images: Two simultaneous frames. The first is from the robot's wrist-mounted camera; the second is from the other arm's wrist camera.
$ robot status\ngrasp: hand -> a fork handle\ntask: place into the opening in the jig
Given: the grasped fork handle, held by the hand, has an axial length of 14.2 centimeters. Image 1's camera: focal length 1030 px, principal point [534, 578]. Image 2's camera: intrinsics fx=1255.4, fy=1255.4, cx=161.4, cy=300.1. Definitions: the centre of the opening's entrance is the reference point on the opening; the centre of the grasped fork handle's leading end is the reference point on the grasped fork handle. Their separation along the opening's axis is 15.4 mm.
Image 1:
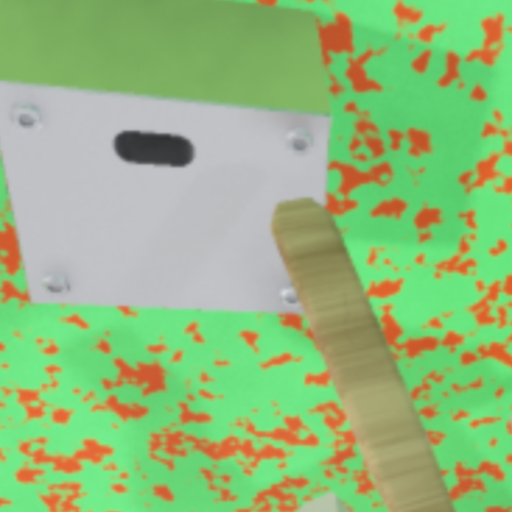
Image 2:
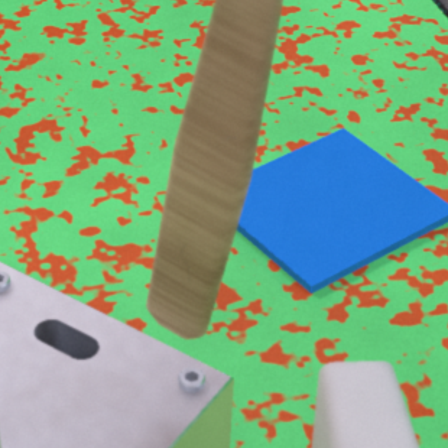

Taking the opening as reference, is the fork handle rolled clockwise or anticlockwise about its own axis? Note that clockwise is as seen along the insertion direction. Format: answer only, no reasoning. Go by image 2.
anticlockwise
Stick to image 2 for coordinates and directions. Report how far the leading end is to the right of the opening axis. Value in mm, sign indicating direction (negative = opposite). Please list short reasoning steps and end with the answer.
Leading end at [174, 326], opening at [66, 339]
Gap along the axis ≈ 15.4 mm
Pushed straight in, it lands at [173, 387]
Its miss has a component of 105.7 px to the right
Scale that way ≈ 5.53 px/mm
Offset = 105.7 / 5.53 = 19.1 mm
Answer: 19.1
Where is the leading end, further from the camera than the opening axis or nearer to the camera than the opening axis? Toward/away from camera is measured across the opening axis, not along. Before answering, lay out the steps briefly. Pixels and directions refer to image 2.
Image 2: leading end at [174, 326], opening at [66, 339]
Image 1: leading end at [293, 204], opening at [154, 149]
Let g be the gap along the axis, d the offset away from image 2's camera, and s the offset to the right in image 2
s ≈ 19.1 mm
In image 2 it looks 0.8 mm out along the axis: 0.7 g + 0.71 d - 0.04 s = 0.8
In image 1 it looks 5.7 mm out along the axis: 0.54 g - 0.63 d - 0.56 s = 5.7
Solving: g = 15.3 mm, d = -12.9 mm
Answer: nearer
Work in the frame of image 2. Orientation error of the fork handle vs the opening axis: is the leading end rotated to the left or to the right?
left
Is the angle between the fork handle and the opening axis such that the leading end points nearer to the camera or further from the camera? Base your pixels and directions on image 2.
further
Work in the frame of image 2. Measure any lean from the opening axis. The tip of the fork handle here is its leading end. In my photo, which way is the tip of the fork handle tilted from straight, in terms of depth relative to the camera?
Away from the camera
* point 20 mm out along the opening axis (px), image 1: [154, 217]
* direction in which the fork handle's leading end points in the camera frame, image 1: [-0.39, -0.88, 0.26]
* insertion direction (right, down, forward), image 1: [-0.20, -0.81, 0.56]
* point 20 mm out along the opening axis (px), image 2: [60, 258]
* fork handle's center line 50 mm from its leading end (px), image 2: [211, 168]
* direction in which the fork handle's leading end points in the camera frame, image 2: [-0.09, 0.44, 0.89]
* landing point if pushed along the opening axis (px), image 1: [288, 153]
